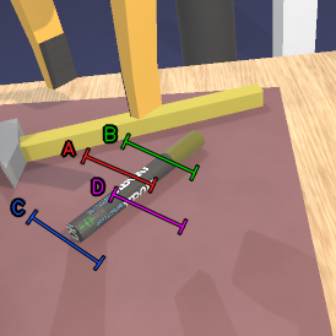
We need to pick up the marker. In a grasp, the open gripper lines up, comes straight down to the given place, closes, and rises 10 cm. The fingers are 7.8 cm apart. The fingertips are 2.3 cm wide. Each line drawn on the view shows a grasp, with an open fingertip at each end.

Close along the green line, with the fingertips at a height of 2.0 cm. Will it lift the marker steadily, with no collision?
No
